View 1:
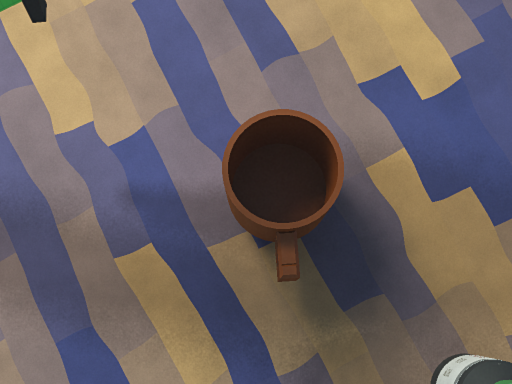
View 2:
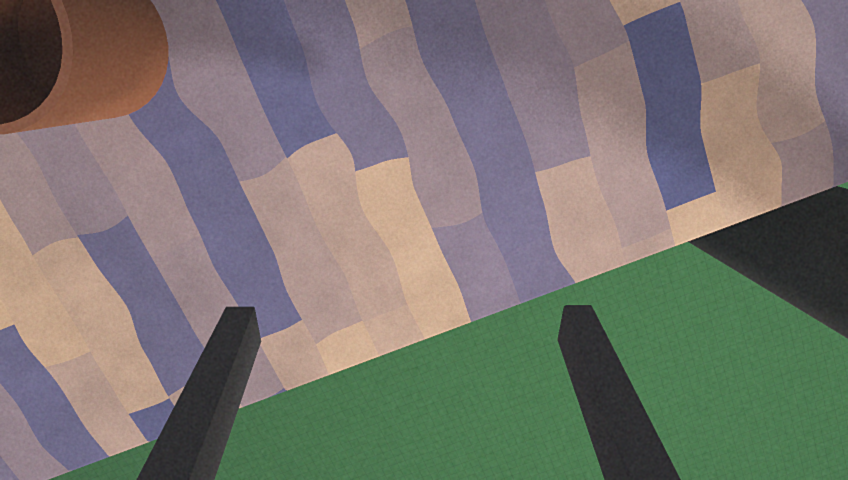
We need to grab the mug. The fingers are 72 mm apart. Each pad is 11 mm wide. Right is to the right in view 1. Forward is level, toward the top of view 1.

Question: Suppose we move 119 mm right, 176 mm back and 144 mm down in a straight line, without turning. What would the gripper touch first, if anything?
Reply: Nothing
